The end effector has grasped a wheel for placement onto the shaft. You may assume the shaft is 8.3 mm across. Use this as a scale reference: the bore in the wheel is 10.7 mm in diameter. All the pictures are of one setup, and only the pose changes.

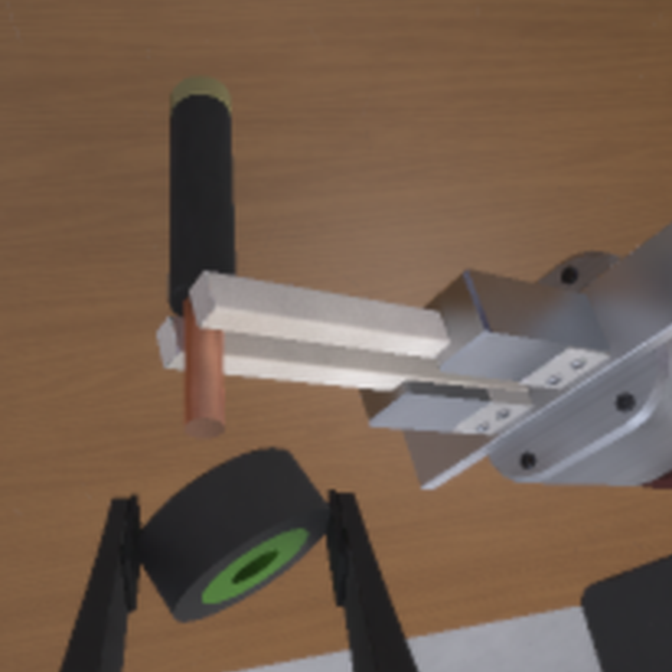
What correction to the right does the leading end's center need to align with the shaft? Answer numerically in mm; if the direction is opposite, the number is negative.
-1.6

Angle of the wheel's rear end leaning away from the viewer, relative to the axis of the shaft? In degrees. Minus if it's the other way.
3

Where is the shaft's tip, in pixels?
(204, 428)

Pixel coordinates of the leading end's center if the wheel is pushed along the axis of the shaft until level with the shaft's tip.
(212, 440)

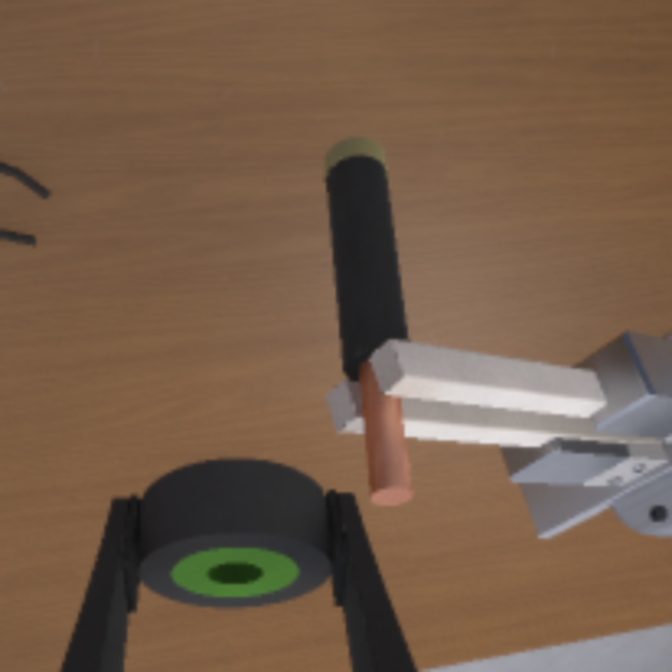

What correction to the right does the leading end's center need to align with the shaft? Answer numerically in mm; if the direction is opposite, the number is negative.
31.3

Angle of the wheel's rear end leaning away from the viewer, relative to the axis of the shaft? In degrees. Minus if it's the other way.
-1

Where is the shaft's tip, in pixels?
(391, 497)

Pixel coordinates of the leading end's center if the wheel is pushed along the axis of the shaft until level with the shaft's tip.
(233, 497)

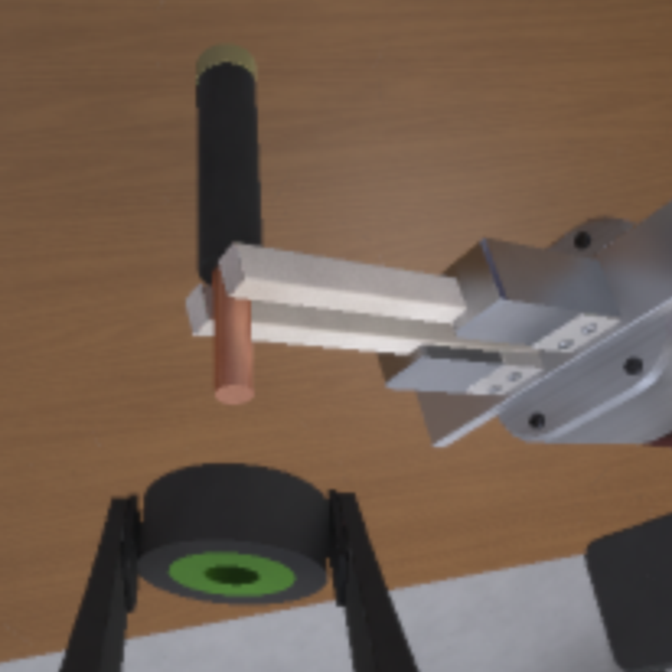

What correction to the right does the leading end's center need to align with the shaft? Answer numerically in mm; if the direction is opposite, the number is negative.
0.0

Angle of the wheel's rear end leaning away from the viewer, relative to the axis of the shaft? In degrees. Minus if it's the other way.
-2

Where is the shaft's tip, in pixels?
(234, 394)

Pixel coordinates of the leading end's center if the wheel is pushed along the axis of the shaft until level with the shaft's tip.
(234, 391)
